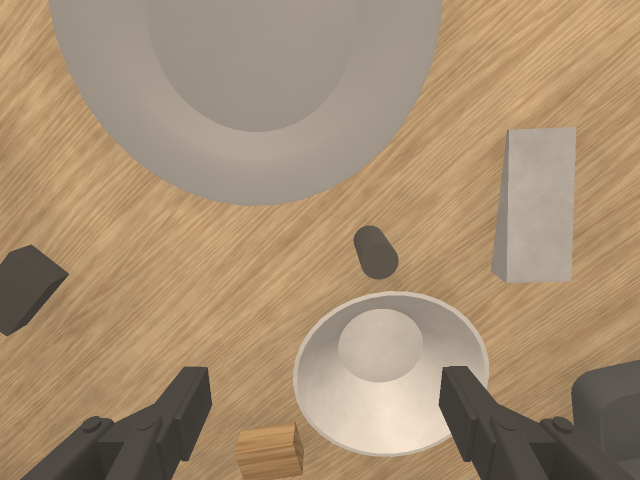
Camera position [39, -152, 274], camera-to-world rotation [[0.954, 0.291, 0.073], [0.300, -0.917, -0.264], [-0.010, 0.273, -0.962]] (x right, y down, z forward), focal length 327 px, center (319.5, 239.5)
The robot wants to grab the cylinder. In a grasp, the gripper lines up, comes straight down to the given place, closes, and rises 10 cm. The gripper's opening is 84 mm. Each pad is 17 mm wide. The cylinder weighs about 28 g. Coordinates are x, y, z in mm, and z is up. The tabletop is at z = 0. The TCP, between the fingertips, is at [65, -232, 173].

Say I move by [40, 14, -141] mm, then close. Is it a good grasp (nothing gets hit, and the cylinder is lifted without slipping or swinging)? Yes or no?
Yes

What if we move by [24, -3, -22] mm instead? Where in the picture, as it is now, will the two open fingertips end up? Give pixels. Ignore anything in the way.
[279, 370] and [472, 369]

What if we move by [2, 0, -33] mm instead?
[237, 337] and [418, 336]

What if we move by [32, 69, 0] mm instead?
[355, 239] and [621, 238]

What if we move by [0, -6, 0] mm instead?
[208, 399] and [434, 399]

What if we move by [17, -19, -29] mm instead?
[257, 384] and [435, 384]

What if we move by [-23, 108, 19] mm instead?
[181, 28] and [566, 23]
